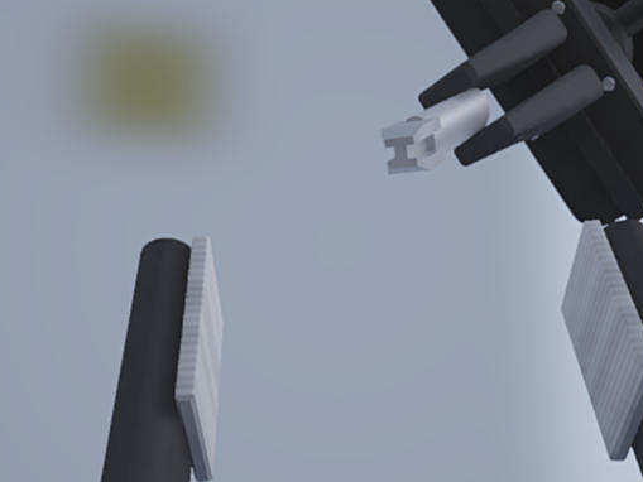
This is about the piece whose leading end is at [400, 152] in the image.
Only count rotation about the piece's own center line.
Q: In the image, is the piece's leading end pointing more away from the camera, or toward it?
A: Toward
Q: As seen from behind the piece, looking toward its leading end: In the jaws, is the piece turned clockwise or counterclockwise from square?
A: Counterclockwise
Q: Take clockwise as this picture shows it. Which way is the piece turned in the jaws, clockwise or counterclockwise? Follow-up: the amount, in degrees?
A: Clockwise, 26 degrees
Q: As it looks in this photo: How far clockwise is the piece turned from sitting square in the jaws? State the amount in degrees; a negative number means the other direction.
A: 26
